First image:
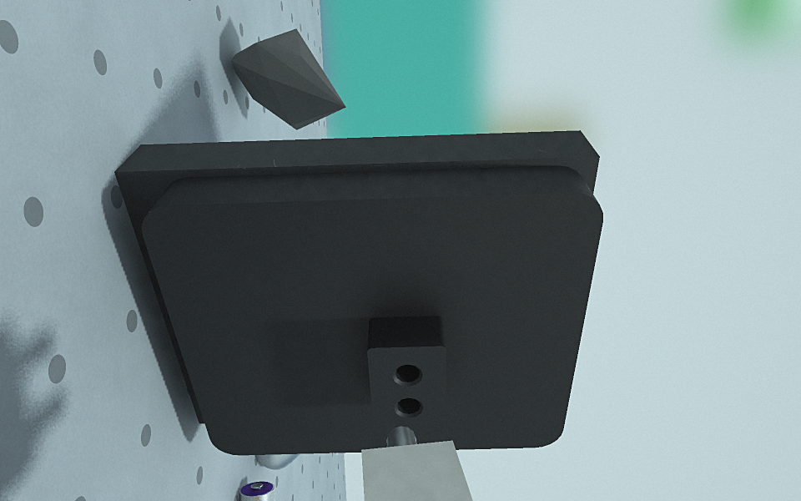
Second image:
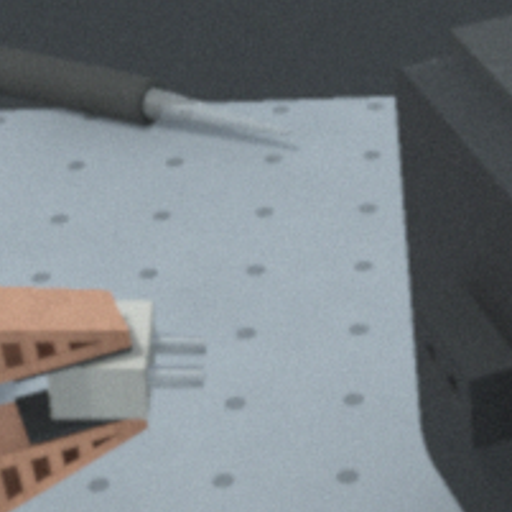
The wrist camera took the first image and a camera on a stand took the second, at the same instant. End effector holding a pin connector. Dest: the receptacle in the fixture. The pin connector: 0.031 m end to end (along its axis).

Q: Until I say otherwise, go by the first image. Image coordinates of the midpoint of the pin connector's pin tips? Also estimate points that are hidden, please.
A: (402, 471)
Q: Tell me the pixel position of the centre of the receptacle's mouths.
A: (408, 392)
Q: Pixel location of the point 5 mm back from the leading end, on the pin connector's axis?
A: (406, 490)
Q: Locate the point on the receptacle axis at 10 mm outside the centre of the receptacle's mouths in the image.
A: (408, 423)
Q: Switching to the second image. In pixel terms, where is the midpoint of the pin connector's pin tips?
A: (205, 359)
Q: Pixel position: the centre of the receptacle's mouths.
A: (442, 374)
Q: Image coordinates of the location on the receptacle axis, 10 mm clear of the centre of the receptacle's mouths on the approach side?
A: (397, 387)
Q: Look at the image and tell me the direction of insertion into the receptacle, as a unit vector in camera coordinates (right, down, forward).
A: [0.92, -0.28, 0.28]
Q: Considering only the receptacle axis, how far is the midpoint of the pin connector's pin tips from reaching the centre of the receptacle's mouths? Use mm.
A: 43.4 mm
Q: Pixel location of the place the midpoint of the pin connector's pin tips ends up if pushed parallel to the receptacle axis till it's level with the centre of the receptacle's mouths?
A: (394, 307)
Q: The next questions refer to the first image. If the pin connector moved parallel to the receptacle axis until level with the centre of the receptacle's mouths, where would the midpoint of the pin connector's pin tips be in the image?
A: (401, 306)
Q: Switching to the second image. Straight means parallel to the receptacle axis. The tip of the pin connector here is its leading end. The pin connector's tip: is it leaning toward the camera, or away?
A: toward
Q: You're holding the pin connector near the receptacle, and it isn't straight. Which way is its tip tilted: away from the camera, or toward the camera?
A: toward
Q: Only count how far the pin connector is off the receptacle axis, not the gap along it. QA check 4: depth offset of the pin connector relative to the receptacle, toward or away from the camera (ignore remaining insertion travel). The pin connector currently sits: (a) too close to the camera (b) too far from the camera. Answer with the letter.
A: b
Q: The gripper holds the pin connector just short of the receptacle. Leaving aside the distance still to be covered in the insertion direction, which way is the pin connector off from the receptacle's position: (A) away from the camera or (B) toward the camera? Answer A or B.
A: A
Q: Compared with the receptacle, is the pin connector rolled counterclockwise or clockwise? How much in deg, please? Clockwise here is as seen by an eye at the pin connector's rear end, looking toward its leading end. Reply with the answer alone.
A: 0°
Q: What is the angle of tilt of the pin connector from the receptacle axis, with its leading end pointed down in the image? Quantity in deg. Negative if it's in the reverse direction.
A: 16
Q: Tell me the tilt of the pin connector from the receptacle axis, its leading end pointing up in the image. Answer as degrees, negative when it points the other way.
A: -16
